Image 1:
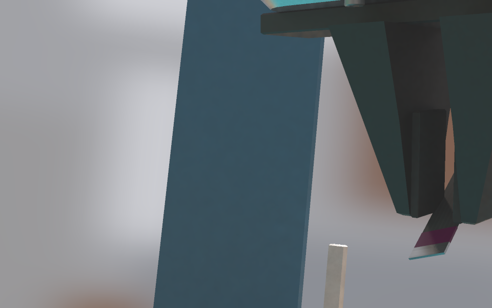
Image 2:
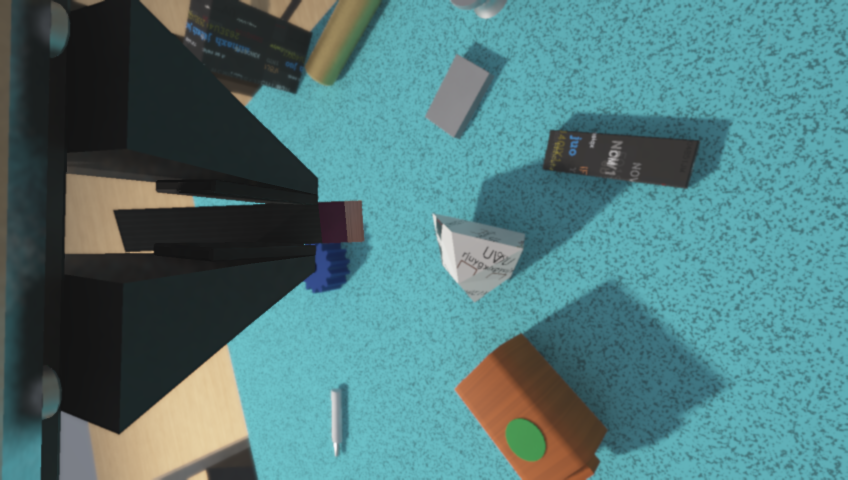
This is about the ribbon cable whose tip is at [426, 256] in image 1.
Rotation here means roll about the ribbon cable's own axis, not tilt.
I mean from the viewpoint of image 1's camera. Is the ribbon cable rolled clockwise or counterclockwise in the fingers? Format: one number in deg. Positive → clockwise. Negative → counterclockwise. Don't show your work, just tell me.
-18
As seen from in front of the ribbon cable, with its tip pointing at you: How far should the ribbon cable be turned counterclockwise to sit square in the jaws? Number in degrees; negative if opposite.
-18
